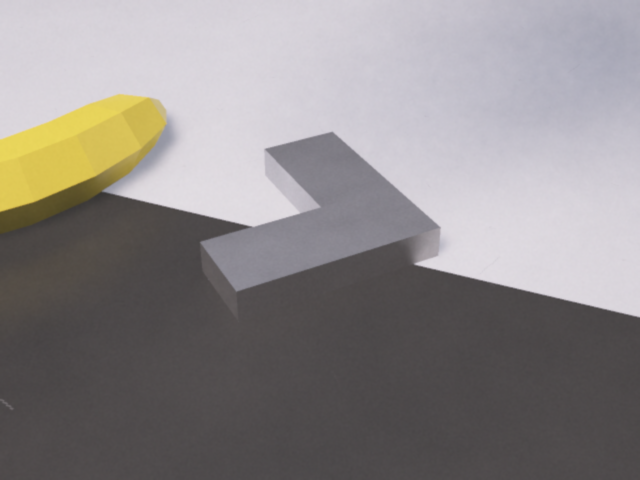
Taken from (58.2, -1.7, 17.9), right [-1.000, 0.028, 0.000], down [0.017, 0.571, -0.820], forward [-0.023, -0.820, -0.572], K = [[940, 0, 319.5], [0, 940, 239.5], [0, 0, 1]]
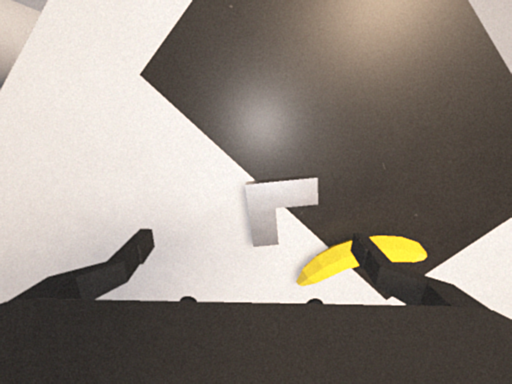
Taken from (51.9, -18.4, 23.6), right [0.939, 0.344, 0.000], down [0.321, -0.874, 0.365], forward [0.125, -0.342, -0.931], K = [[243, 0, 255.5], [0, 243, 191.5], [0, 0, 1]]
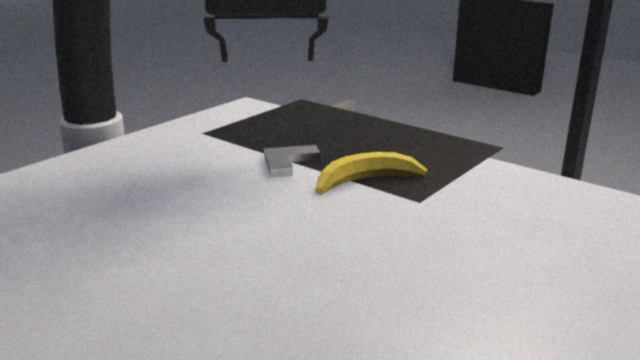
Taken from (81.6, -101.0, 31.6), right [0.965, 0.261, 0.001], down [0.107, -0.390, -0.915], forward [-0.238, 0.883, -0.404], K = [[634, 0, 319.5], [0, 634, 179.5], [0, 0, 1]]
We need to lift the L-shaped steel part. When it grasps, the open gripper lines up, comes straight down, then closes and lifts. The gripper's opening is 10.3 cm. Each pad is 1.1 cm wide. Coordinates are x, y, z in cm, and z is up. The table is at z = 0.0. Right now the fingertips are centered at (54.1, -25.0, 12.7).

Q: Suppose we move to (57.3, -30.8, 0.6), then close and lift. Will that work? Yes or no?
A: Yes

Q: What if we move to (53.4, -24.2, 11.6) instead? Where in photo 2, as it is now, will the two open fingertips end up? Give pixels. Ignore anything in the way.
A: (150, 211) and (338, 214)
